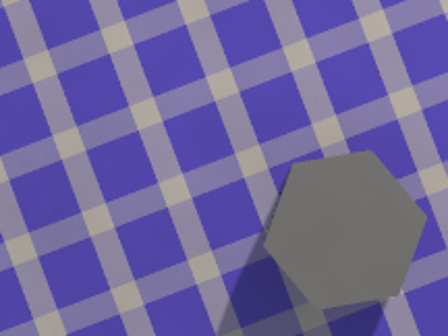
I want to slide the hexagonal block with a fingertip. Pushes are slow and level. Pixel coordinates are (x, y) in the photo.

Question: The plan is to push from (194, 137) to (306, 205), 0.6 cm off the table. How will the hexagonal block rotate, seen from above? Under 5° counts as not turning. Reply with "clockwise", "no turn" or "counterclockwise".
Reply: no turn

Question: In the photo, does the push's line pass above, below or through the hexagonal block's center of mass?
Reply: Through it

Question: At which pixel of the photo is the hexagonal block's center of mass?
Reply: (344, 227)

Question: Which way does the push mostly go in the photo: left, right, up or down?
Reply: right
